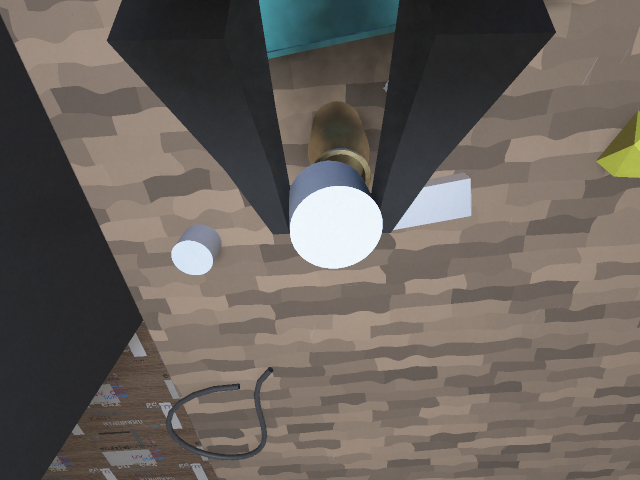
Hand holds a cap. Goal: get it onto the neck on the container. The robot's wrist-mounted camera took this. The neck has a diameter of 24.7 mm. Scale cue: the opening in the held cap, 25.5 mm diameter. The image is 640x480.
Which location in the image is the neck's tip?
(340, 178)
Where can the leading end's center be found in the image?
(328, 198)
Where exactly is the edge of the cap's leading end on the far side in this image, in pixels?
(329, 233)
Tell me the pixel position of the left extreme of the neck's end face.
(311, 179)
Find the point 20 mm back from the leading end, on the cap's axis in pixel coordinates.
(335, 224)
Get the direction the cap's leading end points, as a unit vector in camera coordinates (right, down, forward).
[-0.11, -0.48, 0.87]
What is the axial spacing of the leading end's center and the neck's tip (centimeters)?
2.08 cm
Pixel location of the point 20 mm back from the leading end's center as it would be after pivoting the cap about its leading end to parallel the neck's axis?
(328, 225)
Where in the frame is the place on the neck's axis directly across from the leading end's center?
(342, 199)
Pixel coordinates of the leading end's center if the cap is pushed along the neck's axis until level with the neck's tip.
(328, 177)
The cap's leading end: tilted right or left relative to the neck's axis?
left
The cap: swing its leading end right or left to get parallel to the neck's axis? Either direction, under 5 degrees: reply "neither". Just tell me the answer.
right
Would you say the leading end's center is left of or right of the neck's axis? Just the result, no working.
left
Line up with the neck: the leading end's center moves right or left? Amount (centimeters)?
right, 0.49 cm
